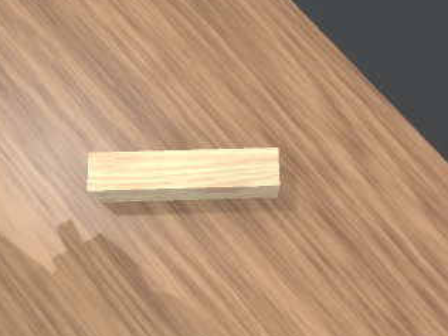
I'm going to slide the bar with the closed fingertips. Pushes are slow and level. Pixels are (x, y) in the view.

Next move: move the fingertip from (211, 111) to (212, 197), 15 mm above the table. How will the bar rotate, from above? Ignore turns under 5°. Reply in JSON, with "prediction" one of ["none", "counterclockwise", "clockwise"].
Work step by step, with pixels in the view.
In the view, it goes mostly down.
The center of mass is at (186, 175).
The push's line passes right of the center of mass.
Pushing down, right of the center of mass, turns it clockwise.
Answer: {"prediction": "clockwise"}
